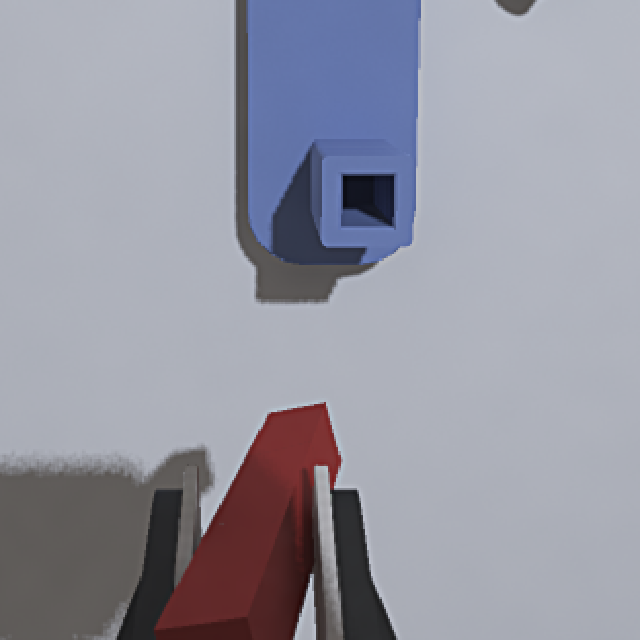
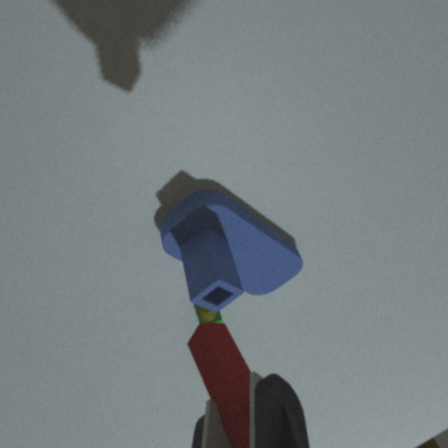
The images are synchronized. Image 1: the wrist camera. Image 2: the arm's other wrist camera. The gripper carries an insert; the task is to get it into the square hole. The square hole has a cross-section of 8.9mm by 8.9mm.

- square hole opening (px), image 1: [367, 201]
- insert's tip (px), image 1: [304, 436]
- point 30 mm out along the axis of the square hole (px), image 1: [397, 240]
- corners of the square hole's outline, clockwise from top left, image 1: [341, 175], [394, 175], [393, 227], [341, 227]
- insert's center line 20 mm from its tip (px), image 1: [276, 508]
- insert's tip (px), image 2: [206, 333]
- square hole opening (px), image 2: [217, 296]
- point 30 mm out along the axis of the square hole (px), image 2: [236, 370]
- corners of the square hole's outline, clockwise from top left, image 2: [201, 299], [218, 287], [233, 294], [217, 306]
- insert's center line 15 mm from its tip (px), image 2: [227, 378]
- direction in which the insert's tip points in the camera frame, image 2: [-0.44, -0.58, 0.69]
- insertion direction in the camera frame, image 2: [-0.26, -0.70, 0.66]
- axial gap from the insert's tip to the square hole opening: 3.01 cm
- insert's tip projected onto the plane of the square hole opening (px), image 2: [188, 252]
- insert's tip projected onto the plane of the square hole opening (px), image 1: [294, 357]

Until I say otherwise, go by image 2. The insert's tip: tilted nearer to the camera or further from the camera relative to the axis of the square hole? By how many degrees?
5.6° further

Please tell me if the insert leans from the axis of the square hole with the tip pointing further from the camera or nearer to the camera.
further

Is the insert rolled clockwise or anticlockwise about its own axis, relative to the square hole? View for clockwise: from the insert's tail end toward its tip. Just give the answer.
anticlockwise

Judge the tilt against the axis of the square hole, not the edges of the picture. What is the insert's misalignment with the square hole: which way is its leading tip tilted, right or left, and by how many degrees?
Left, 11.2 degrees

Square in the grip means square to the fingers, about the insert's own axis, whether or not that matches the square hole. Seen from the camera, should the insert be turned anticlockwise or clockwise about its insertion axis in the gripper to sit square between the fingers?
Clockwise

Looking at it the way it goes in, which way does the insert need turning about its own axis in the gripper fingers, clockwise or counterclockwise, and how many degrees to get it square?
15.6° clockwise

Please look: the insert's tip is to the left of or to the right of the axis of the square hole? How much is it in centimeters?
0.63 cm left

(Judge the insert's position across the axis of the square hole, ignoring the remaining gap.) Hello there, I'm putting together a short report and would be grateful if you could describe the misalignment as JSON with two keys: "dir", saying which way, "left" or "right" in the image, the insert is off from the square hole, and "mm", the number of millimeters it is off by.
{"dir": "left", "mm": 6.3}

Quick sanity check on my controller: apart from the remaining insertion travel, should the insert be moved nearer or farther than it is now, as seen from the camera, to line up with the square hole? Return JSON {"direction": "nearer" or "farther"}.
{"direction": "farther"}

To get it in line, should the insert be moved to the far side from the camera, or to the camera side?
To the far side from the camera, 29.1 mm.
